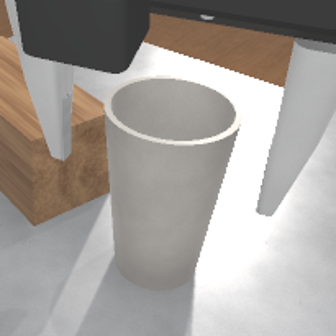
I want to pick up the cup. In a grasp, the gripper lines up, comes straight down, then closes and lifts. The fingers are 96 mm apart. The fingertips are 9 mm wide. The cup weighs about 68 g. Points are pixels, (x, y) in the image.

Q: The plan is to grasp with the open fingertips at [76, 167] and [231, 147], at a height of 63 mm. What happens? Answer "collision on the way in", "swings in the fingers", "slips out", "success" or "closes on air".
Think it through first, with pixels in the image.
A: Way in: clear.
The fingers overlap it by 45 mm from their tips.
Width at the pads: 64 mm
Once gripped, the pads press on it about 20° from head-on.
Weight: about 68 g
Center of mass: [162, 191], 19 mm horizontally from the middle of where it's gripped
The pads can hold that.
Answer: success
